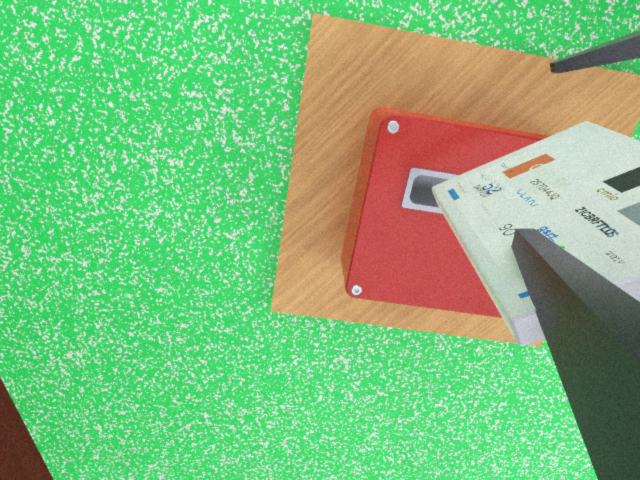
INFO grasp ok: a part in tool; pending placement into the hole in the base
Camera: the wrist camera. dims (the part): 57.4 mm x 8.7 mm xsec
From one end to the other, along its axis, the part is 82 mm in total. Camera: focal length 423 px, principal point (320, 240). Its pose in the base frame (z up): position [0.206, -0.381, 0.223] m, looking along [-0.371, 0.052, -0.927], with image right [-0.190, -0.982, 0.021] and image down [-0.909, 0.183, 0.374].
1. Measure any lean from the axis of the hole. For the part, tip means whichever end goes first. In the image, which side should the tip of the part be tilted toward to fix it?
Left

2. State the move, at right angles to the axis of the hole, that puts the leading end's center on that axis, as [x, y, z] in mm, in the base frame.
[-21.7, 1.7, 0.0]

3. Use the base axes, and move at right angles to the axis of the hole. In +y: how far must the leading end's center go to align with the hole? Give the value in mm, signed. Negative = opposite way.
+2

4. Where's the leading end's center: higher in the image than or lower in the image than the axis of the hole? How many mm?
22 mm higher

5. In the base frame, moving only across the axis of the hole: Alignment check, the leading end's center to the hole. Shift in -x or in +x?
-x

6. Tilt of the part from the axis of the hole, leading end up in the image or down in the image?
up

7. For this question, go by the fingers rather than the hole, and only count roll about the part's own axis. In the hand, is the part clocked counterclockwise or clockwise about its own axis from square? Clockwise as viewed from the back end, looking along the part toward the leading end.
counterclockwise

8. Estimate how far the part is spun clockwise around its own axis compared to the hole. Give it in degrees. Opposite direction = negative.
-35.7

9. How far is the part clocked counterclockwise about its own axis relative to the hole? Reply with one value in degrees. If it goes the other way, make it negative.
+35.7

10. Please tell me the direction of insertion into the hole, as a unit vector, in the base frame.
[0.00, 0.00, -1.00]
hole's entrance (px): (478, 199)
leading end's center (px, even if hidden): (508, 165)
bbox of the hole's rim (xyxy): [411, 176, 545, 221]
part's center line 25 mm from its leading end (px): (537, 188)
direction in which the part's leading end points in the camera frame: [0.03, -0.45, 0.89]
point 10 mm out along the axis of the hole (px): (486, 205)
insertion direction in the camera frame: [-0.02, -0.37, 0.93]
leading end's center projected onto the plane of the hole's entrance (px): (479, 150)
